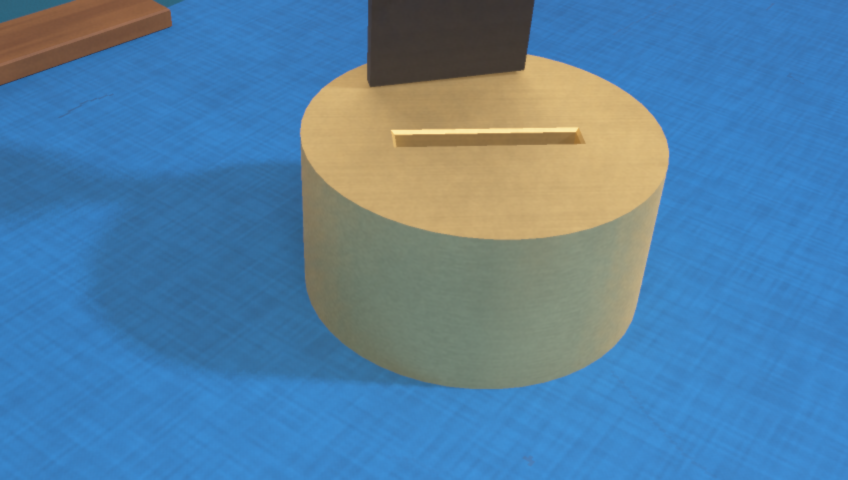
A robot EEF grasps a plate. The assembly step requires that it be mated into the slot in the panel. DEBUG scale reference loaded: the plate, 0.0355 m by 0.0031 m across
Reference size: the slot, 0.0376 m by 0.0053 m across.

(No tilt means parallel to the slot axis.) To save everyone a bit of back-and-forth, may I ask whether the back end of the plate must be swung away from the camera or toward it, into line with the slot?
Away

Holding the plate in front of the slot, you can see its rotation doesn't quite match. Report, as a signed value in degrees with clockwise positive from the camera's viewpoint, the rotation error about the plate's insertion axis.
-9 degrees

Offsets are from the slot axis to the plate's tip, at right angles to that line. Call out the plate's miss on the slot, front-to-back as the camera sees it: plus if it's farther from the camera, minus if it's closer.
+24.0 mm

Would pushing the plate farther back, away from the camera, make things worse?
Yes

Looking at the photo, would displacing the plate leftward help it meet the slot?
No
